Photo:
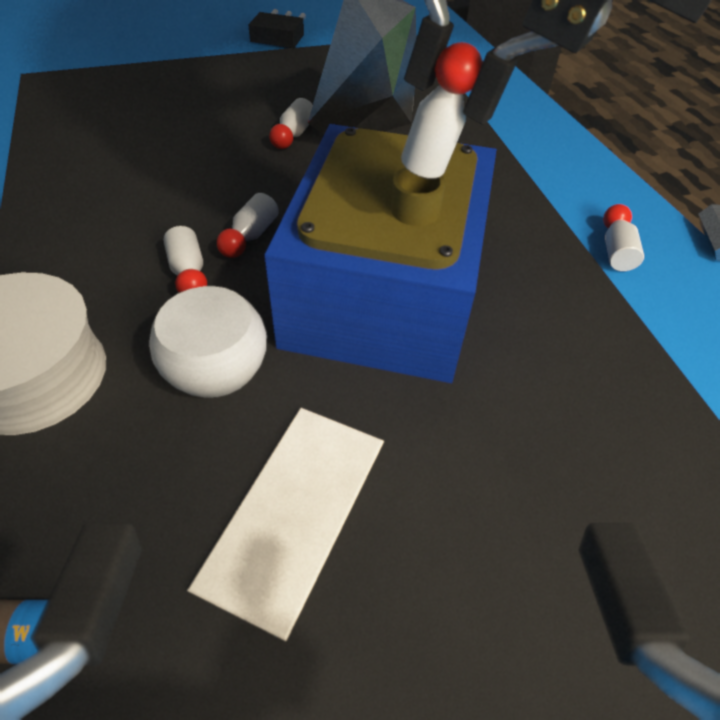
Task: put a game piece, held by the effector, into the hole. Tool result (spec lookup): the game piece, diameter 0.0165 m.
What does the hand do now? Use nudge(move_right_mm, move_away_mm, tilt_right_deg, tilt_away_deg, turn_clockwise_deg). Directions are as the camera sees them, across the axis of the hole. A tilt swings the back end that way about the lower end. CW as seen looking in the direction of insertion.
nudge(-0.5, 10.3, -12, -1, 0)
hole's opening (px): [419, 180]
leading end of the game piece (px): [422, 164]
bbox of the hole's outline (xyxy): [397, 168, 440, 193]
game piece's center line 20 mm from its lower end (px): [442, 113]
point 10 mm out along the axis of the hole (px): [422, 157]
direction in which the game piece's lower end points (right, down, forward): [-0.24, 0.60, 0.76]
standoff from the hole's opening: 14 mm
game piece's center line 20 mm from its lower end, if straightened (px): [429, 111]
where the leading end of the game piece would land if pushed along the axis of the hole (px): [418, 196]
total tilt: 13°
